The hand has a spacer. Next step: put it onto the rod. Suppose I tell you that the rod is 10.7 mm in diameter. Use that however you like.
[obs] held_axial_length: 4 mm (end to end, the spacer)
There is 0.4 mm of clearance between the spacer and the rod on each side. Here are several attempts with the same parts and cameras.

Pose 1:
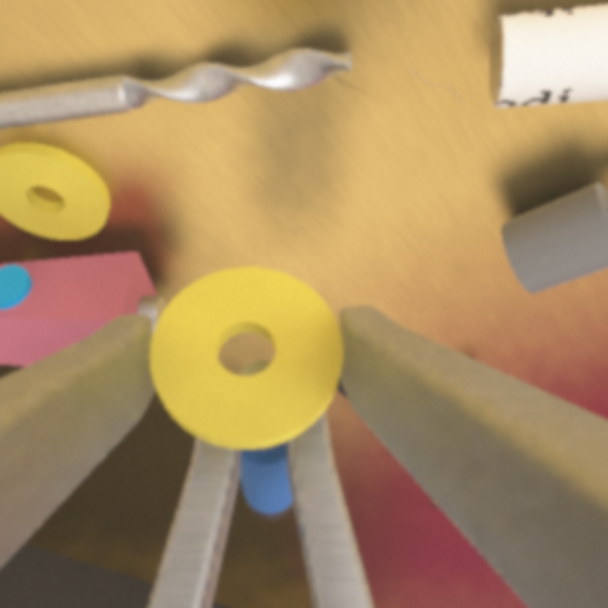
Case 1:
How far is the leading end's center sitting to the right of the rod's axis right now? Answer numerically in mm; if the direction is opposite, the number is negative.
-2.6
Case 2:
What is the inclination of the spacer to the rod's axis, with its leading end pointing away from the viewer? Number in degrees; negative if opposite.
0
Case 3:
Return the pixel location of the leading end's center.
[247, 357]
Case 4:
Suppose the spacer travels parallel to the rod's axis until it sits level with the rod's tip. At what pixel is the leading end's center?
[249, 373]
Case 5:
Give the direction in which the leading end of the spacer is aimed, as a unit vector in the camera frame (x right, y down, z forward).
[0.04, 0.48, 0.88]

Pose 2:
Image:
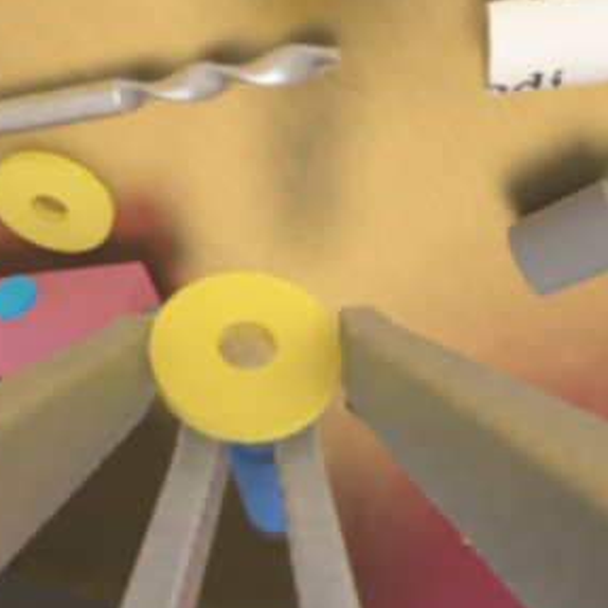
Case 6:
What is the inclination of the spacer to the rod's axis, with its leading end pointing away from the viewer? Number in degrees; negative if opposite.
-3
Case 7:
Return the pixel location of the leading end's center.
[245, 357]
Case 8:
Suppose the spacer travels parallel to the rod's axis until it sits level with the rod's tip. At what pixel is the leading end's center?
[247, 365]
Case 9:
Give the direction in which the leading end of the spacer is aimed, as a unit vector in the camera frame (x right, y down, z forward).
[-0.09, 0.61, 0.78]

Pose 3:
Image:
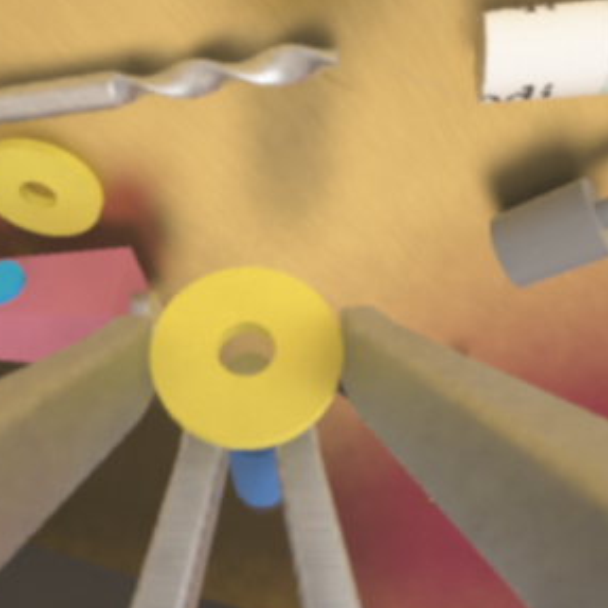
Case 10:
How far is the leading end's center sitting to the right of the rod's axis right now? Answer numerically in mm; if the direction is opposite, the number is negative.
0.0
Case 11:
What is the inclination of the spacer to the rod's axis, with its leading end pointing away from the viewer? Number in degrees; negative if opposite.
0
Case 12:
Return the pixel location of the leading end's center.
[247, 357]
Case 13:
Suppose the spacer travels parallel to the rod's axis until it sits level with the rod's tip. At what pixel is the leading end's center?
[249, 375]
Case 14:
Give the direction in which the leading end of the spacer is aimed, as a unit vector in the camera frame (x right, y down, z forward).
[0.04, 0.48, 0.88]

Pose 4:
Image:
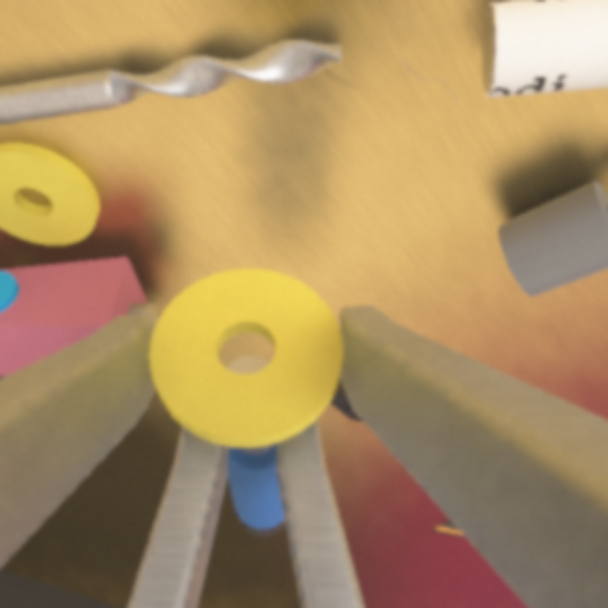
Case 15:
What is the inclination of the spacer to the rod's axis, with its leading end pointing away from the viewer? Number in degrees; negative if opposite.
0
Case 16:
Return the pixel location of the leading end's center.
[247, 357]
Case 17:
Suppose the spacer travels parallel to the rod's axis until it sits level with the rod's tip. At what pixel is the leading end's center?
[247, 362]
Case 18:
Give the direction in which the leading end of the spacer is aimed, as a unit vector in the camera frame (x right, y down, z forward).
[0.04, 0.52, 0.85]

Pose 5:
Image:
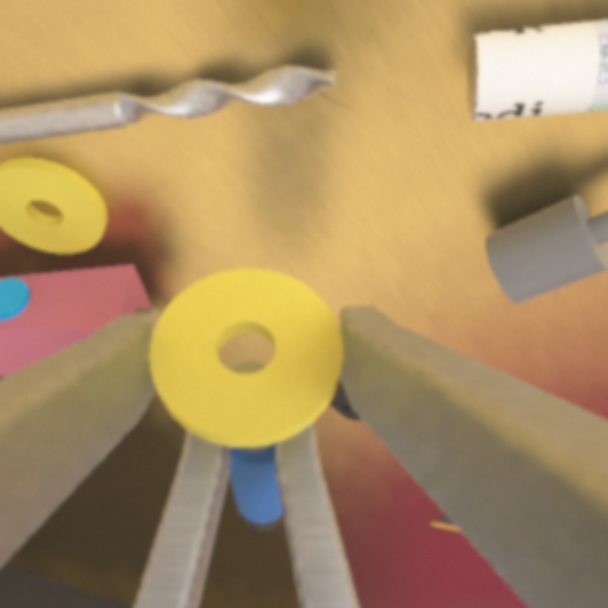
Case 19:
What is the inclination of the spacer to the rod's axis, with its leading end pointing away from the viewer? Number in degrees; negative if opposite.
0
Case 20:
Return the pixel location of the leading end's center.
[247, 357]
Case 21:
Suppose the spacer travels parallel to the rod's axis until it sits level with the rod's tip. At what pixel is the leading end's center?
[249, 383]
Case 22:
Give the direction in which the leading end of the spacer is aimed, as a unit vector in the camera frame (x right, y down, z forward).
[0.04, 0.53, 0.85]

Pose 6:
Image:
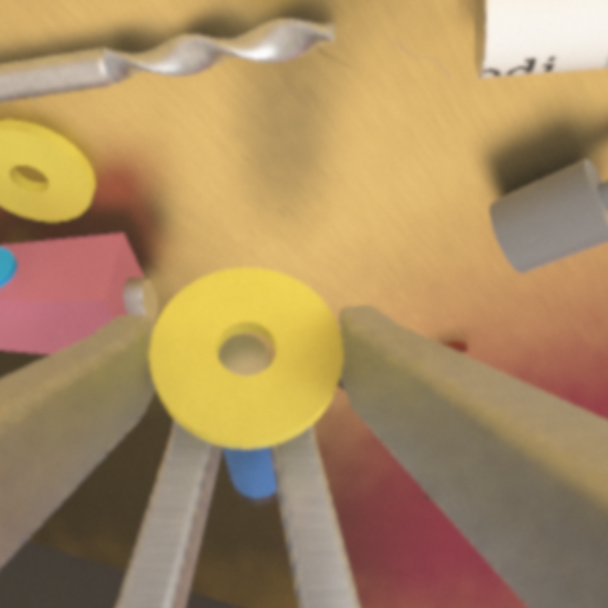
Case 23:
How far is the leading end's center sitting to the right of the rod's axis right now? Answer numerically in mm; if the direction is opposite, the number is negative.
0.9
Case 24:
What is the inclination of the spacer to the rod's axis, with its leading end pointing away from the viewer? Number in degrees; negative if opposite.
-1
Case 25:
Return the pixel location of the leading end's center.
[246, 357]
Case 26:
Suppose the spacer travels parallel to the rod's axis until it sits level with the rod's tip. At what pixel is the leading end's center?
[247, 364]
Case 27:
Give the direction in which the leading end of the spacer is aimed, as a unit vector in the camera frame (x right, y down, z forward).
[0.01, 0.49, 0.87]

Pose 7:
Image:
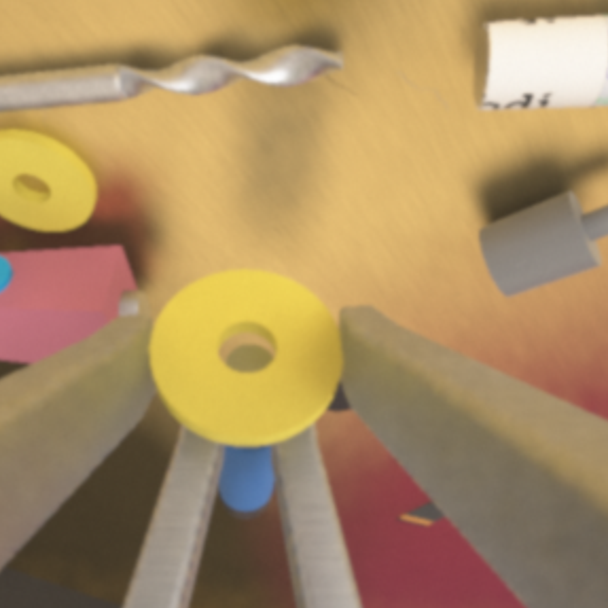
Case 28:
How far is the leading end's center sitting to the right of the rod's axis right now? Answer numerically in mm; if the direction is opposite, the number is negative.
-0.9
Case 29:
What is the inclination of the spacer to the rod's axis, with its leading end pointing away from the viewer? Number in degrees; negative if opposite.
-2
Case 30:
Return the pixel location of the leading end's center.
[246, 357]
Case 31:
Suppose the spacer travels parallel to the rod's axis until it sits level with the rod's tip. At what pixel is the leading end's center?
[245, 374]
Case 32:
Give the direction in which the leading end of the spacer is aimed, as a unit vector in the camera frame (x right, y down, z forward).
[-0.05, 0.55, 0.83]
